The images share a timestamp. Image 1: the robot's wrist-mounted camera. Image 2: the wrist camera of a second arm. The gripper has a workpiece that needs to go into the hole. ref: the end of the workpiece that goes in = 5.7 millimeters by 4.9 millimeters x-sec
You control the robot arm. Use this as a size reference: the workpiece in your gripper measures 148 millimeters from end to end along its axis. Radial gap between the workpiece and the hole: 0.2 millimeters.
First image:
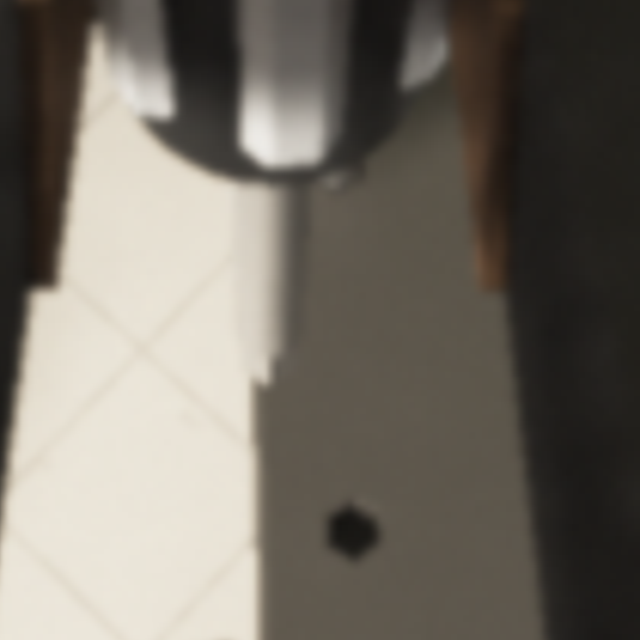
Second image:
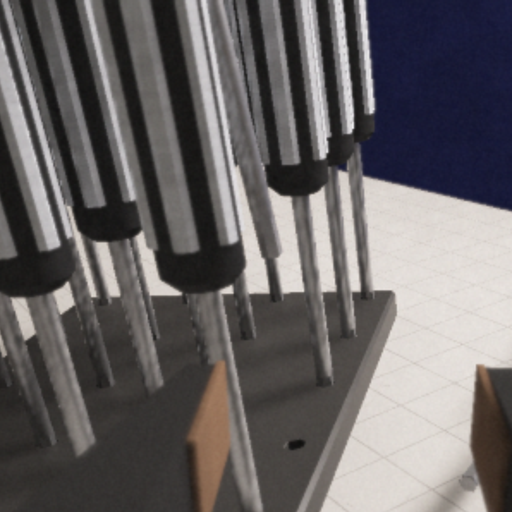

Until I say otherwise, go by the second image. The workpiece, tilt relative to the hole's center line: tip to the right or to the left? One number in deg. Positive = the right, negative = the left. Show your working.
Tip at (272, 256)
50 mm back along its center line: (220, 44)
If it were straight, that would be at (239, 42)
The difference has a component of 18.8 px to the left
At about 4.47 px/mm, that's 18.8 / 4.47 = 4.2 mm
Its top leans asin(4.2 / 50) = 5° that way, so its tip points to the right
So: +5
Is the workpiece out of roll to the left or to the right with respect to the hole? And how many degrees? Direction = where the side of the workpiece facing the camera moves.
Left, 2°
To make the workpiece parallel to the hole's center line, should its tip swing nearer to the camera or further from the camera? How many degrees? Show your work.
If it were straight, the workpiece would be seen about 73° from end-on
It's seen about 75° from end-on
Its top leans 75 - 73 = 2° further from the camera, so its tip points nearer to the camera
So: Further, 2°
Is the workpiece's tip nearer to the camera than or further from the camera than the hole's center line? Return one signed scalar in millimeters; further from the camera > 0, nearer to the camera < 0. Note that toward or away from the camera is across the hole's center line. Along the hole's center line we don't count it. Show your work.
Tip at (272, 256), hole at (295, 444)
Gap along the axis ≈ 58.5 mm
Pushed straight in, it lands at (303, 452)
Its miss has a component of 9.3 px nearer to the camera
Scale that way ≈ 1.7 px/mm
Offset = 9.3 / 1.7 = 5.5 mm
So: -5.5
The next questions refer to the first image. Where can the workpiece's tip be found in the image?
(269, 353)
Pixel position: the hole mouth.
(354, 529)
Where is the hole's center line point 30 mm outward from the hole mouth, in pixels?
(336, 472)
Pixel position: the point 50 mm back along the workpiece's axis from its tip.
(270, 166)
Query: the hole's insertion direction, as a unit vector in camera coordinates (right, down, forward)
[0.02, 0.41, 0.91]
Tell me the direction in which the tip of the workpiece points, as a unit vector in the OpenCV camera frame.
[-0.07, 0.41, 0.91]
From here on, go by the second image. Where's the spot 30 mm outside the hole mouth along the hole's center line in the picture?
(280, 351)
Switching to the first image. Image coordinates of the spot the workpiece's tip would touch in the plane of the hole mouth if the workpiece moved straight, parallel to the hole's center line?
(317, 489)
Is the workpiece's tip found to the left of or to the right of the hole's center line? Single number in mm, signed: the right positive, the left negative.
-4.0
